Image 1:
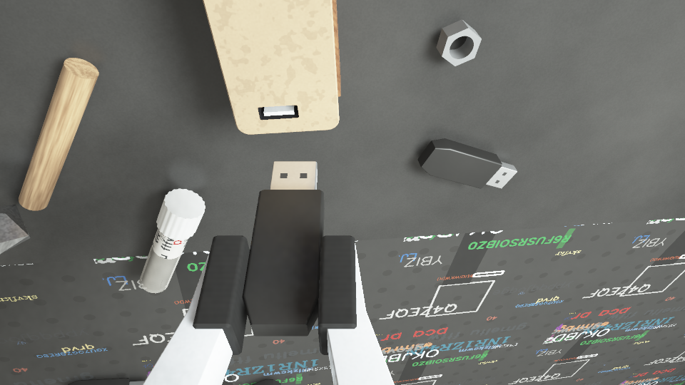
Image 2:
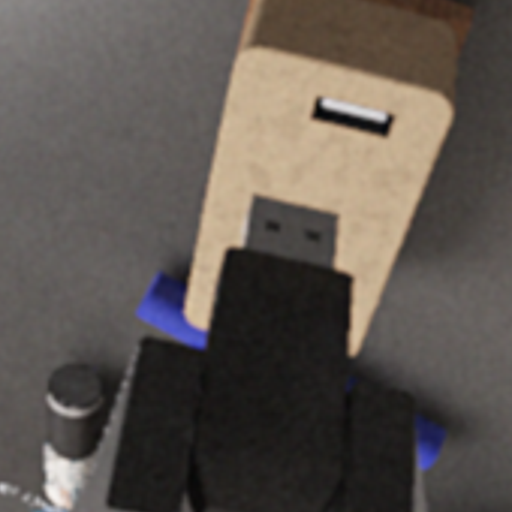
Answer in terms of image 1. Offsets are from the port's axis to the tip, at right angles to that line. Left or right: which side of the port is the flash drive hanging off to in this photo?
right

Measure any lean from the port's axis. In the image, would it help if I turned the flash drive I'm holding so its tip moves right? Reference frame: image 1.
No

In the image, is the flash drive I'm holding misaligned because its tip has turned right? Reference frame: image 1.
Yes

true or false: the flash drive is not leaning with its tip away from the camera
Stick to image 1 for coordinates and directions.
true

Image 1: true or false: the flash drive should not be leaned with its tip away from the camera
false

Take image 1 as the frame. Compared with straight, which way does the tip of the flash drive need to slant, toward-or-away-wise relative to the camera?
Away from the camera
